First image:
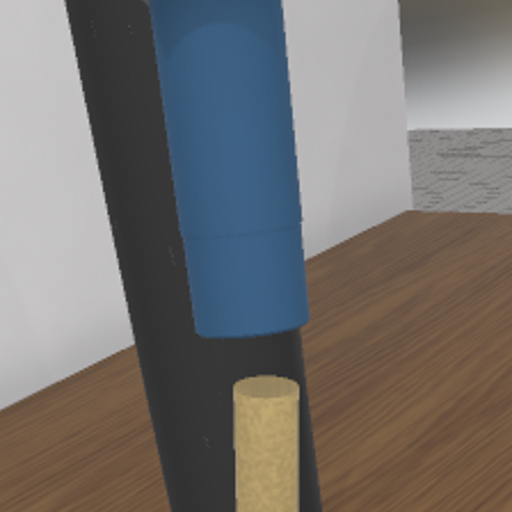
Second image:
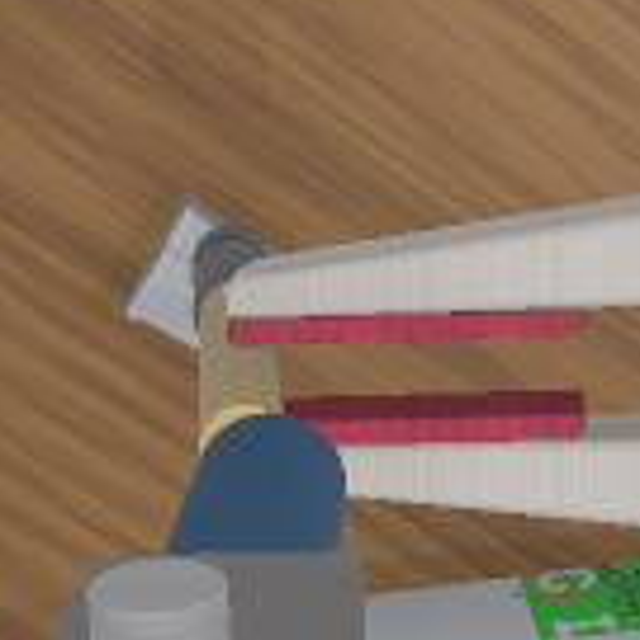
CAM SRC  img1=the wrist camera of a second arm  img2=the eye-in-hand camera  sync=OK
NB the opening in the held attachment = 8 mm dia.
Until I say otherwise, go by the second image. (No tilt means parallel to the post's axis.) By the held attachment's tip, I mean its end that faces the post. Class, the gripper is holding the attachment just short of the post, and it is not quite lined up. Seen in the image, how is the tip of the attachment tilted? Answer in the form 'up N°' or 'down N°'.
up 6.6°

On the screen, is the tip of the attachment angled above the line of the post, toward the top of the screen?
Yes

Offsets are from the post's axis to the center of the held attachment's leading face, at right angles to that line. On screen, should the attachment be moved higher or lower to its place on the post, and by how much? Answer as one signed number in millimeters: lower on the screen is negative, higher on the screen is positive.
+1 mm

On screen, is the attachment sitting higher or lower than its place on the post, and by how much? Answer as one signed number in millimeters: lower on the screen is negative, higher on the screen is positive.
-1 mm

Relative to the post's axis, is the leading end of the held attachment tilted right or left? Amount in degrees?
7.0° right
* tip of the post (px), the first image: x=266, y=386
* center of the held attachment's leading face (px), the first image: x=252, y=327
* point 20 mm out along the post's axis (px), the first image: x=264, y=200
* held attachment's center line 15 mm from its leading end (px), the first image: x=235, y=178
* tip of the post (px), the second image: x=243, y=447
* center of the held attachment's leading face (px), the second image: x=271, y=483
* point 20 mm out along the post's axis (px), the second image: x=247, y=509
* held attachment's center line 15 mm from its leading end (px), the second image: x=252, y=554
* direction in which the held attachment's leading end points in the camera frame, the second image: [0.12, -0.49, 0.87]
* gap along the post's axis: 7 mm
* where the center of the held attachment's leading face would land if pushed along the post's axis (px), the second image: x=268, y=461
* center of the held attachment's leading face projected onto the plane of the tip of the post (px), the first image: x=253, y=393

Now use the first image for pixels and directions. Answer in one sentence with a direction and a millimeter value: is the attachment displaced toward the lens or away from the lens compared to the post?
It is displaced 2 mm toward the lens.

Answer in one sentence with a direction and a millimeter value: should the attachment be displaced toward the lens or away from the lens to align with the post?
It should be displaced 2 mm away from the lens.
